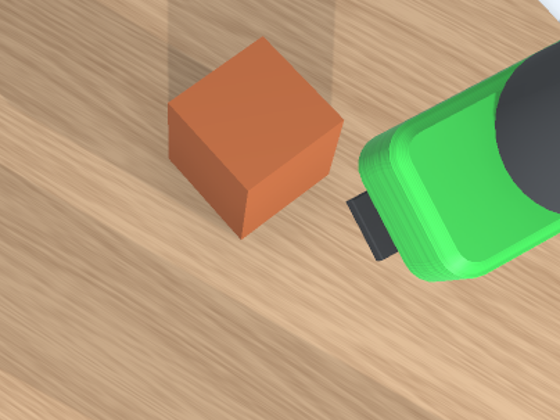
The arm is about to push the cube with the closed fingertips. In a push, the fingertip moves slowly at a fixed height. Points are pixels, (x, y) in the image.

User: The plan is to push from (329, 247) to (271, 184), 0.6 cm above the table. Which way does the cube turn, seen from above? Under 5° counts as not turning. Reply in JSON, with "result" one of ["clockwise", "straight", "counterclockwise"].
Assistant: {"result": "straight"}
